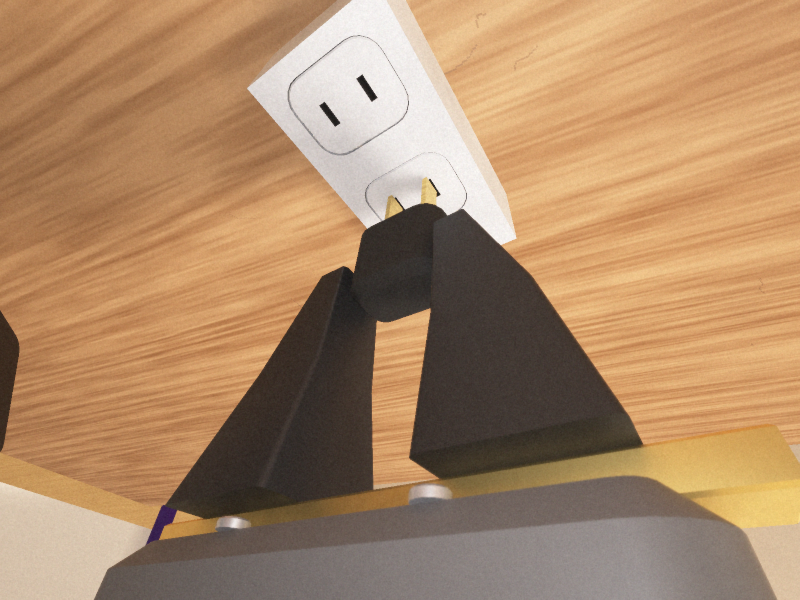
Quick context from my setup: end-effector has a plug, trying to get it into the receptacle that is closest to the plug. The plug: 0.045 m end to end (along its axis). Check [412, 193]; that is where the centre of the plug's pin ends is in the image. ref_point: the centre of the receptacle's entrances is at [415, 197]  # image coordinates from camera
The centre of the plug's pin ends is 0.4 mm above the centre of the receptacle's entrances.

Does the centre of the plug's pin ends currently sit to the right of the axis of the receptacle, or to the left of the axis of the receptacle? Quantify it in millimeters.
Left, 1.1 mm
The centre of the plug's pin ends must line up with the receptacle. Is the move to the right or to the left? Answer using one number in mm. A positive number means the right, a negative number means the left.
1.1
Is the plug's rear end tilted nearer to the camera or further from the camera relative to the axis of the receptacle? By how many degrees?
Further, 1°
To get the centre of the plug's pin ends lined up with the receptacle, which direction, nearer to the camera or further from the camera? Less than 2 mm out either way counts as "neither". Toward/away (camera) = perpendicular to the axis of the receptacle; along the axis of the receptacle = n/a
neither
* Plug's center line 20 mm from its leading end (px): [408, 234]
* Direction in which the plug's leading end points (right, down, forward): [0.07, -0.75, 0.65]
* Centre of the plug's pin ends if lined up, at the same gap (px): [415, 198]
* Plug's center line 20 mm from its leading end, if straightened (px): [410, 233]
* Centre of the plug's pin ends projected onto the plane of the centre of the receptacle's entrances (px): [412, 193]
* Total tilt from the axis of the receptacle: 2°
